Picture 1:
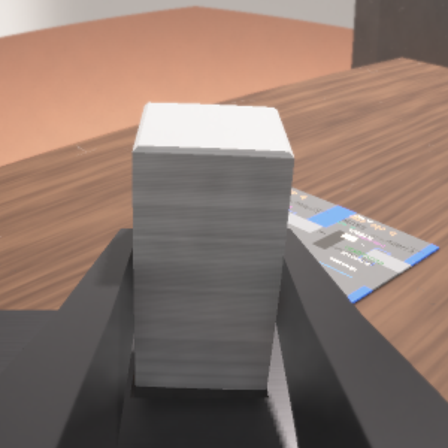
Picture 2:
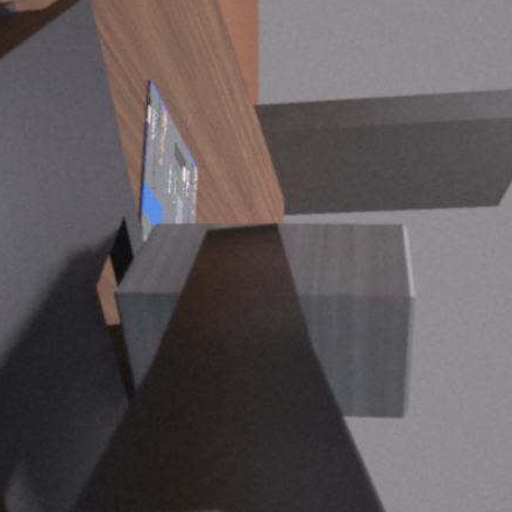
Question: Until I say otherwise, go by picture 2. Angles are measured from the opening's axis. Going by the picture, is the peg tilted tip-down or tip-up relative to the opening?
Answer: tip-up
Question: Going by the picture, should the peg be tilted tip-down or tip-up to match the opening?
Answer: tip-down
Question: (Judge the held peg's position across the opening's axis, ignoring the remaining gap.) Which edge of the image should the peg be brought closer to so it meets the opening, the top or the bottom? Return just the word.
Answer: top
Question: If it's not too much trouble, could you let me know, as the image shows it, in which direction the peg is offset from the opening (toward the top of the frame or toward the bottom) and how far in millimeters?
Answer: Toward the bottom of the frame, 1 mm
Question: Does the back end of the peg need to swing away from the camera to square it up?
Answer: Yes
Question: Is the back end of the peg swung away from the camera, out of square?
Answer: No
